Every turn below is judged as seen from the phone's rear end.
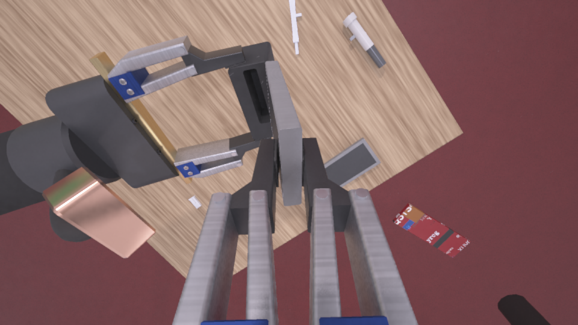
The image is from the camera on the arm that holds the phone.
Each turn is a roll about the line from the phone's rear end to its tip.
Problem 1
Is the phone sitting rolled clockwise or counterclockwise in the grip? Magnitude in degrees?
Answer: 0 deg
